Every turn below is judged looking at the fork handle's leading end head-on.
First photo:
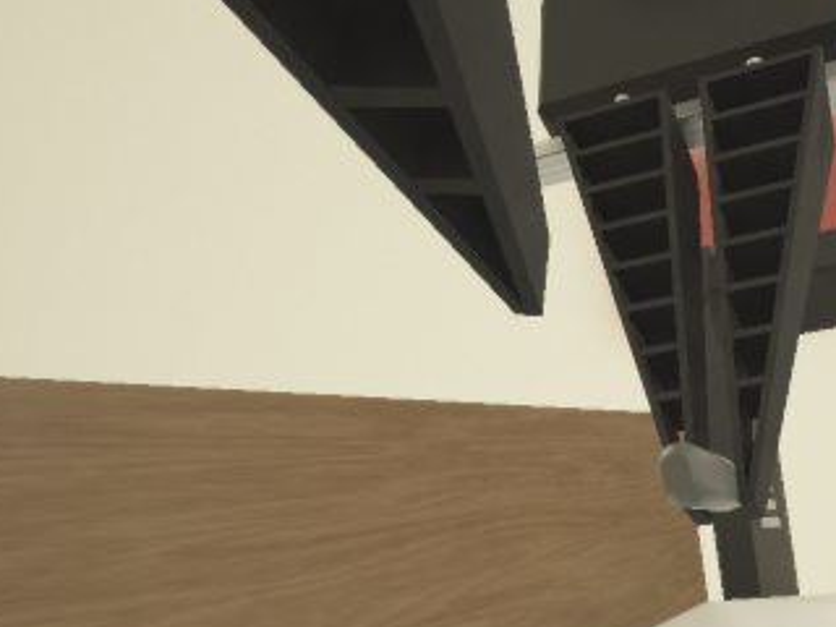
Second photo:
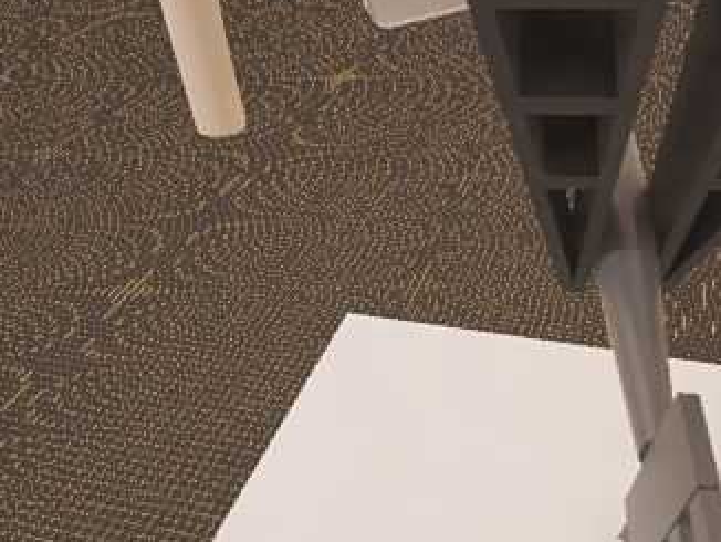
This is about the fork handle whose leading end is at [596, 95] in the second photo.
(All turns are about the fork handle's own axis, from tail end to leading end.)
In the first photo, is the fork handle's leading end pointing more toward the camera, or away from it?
Toward

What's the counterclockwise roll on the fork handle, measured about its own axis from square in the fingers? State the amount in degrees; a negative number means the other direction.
6

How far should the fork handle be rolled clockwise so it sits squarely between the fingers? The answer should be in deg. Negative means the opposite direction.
6
